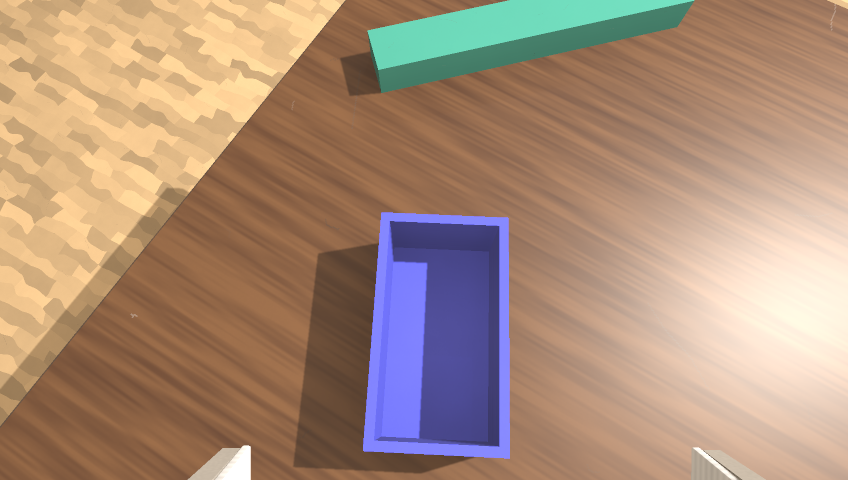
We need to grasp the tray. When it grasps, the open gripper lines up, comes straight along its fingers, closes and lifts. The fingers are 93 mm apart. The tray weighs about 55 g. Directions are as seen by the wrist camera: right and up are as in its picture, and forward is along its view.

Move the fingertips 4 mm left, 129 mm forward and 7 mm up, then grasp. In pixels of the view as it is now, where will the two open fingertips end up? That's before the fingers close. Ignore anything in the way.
[335, 333] and [537, 334]

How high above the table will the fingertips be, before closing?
16 mm

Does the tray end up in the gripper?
Yes

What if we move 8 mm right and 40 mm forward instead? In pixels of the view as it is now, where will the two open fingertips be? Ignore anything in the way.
[323, 411] and [644, 413]

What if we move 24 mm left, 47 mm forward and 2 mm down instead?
[222, 412] and [529, 413]

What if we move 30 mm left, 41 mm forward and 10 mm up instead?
[193, 377] and [514, 379]

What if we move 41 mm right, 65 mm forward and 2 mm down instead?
[437, 394] and [714, 395]
